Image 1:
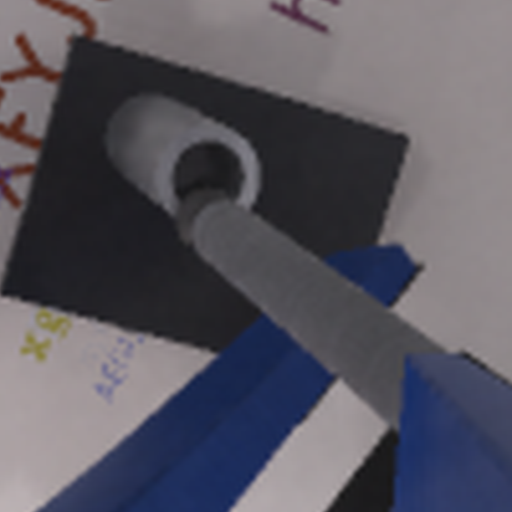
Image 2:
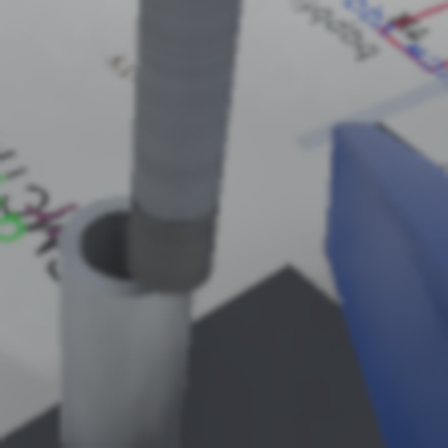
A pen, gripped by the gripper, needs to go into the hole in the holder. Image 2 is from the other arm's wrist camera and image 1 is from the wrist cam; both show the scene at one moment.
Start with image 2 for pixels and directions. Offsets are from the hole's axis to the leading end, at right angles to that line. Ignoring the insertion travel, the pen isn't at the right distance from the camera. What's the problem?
It's too close to the camera.

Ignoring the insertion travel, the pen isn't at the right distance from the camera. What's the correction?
Move it farther from the camera.

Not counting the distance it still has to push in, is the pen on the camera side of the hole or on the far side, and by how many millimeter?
On the camera side, 3.8 mm.

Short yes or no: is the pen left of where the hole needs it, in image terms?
No

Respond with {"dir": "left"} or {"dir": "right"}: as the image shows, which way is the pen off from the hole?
{"dir": "right"}

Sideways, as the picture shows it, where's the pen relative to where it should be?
Too far right
